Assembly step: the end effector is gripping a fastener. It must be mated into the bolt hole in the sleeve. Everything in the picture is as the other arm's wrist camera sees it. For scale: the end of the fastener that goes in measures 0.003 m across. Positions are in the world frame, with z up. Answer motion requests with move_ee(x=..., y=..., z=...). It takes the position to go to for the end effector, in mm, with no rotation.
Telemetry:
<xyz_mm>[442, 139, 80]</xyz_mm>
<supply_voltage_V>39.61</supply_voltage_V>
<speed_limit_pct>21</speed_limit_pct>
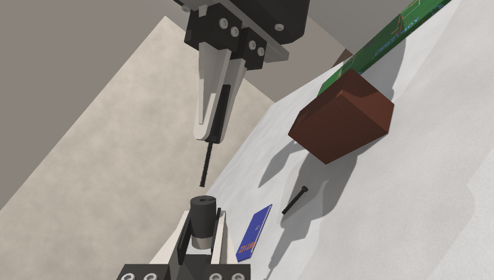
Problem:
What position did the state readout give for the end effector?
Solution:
[442, 139, 80]
